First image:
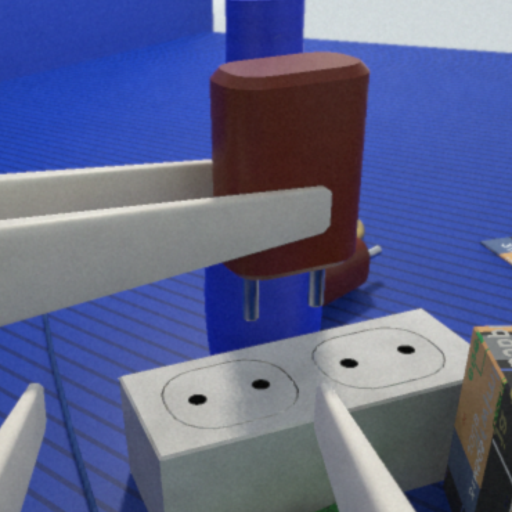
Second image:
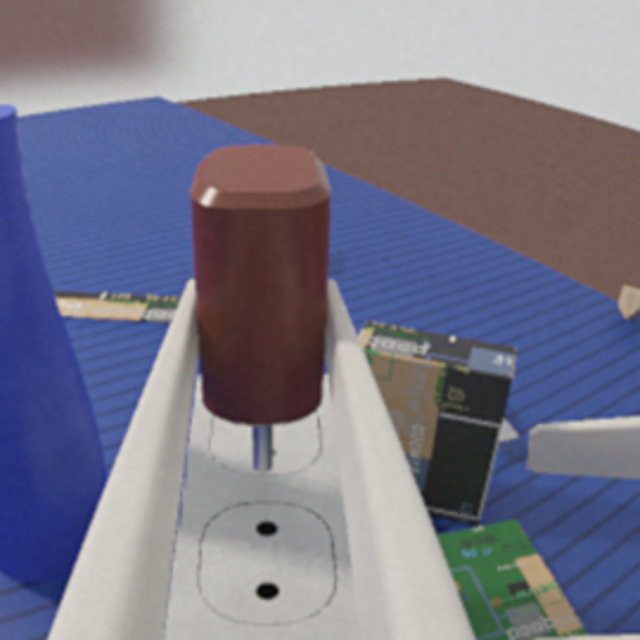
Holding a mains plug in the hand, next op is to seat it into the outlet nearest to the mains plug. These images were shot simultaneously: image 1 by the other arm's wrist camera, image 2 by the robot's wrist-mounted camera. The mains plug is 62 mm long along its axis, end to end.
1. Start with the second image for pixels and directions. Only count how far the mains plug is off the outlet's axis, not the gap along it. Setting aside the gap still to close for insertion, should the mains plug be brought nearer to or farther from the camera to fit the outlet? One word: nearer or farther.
nearer
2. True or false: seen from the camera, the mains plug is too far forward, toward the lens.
False
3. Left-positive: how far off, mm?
1.0 mm
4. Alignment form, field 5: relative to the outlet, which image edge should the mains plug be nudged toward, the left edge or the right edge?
Right edge
